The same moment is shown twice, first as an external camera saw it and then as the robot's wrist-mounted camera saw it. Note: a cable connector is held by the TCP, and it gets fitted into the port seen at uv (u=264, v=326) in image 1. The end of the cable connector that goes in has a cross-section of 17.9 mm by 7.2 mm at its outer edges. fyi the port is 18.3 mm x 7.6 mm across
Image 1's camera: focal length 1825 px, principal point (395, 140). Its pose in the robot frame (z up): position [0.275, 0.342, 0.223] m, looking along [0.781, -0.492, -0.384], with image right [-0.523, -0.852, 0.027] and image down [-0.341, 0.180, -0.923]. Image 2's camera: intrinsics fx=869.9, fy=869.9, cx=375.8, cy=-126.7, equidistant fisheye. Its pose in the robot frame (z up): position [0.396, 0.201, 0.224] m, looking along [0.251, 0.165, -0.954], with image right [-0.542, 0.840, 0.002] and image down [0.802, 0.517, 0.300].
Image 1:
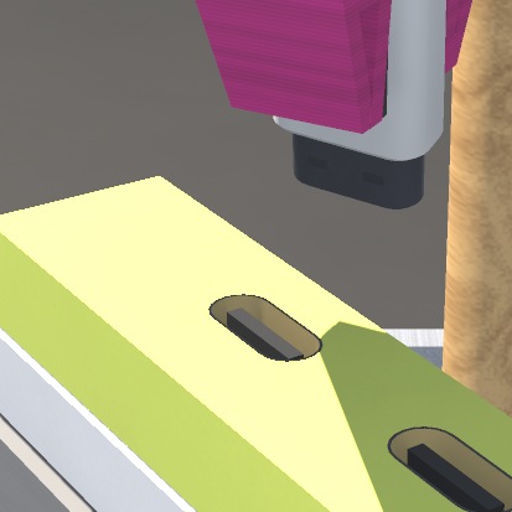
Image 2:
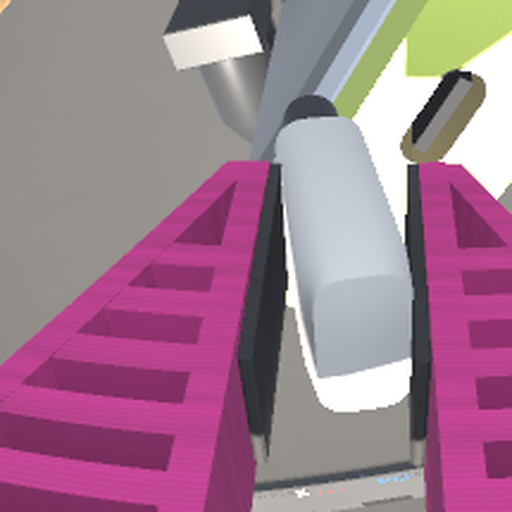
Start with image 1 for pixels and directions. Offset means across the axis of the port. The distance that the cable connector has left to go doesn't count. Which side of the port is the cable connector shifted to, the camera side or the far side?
The far side, 14.9 mm.

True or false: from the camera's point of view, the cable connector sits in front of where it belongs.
False

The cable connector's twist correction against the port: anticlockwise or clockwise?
The twist correction is clockwise.

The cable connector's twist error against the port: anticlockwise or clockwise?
The twist error is anticlockwise.

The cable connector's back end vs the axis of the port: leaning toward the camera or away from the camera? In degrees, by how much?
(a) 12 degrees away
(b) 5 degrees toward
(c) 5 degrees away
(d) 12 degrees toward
d

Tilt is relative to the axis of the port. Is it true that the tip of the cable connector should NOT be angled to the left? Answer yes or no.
no
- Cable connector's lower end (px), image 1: (358, 183)
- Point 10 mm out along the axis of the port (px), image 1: (264, 254)
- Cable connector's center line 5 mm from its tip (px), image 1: (358, 151)
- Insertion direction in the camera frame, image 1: [-0.03, 0.92, 0.38]
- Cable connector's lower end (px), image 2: (311, 151)
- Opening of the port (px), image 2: (442, 119)
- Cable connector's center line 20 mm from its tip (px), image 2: (335, 240)
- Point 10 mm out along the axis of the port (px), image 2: (447, 158)
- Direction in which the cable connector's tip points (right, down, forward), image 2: [-0.20, -0.23, 0.95]
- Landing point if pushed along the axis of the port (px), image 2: (317, 101)
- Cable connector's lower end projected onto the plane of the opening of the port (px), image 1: (356, 272)

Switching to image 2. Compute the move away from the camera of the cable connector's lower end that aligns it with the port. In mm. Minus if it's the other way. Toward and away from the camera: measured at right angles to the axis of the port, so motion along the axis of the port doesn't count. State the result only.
3.5

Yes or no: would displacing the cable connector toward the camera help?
No

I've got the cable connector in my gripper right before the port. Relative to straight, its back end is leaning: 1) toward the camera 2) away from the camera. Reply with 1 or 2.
1

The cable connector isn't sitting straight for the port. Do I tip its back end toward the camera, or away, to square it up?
Away
